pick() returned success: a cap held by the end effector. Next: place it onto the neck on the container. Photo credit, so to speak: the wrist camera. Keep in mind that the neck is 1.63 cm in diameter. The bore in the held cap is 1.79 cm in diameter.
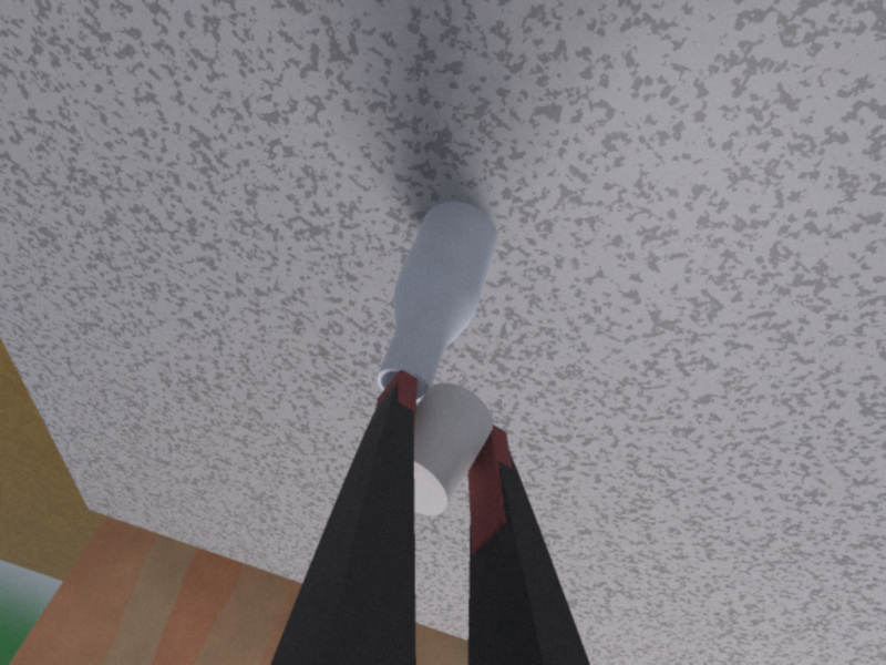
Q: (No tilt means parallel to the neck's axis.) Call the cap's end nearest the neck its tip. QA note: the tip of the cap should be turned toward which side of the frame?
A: Left
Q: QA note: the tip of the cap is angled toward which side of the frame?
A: Right
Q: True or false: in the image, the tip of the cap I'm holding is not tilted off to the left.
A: True
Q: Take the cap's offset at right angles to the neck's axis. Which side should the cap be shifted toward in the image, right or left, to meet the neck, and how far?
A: Left, 17.8 mm
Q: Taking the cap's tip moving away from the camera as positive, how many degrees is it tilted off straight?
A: 5°
